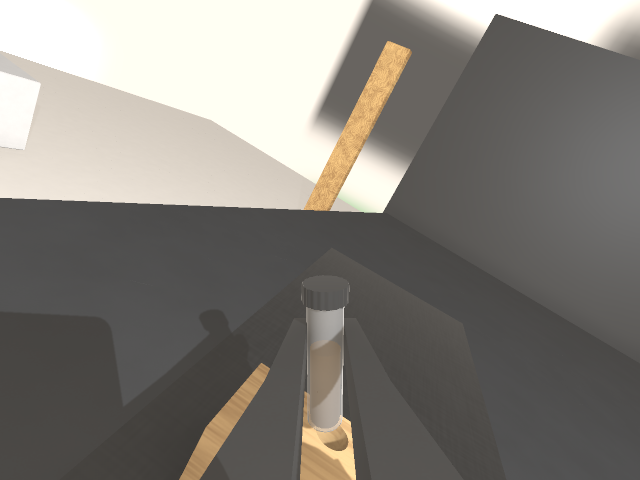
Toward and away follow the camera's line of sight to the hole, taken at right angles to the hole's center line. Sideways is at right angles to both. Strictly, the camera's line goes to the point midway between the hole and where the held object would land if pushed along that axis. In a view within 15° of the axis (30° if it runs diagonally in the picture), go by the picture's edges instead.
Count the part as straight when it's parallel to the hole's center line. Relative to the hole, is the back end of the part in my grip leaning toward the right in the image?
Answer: No

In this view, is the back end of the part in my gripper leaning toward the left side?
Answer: Yes

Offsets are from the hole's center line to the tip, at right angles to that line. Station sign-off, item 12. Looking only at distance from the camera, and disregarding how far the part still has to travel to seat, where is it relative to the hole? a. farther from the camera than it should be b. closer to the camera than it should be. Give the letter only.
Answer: b

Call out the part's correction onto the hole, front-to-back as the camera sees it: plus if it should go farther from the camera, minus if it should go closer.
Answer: +7.0 mm

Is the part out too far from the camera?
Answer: No

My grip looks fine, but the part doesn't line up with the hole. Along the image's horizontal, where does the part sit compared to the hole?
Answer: To the left of it.

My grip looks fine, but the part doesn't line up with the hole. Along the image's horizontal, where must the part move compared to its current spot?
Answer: To the right of it.

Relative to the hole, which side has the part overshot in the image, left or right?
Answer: Left
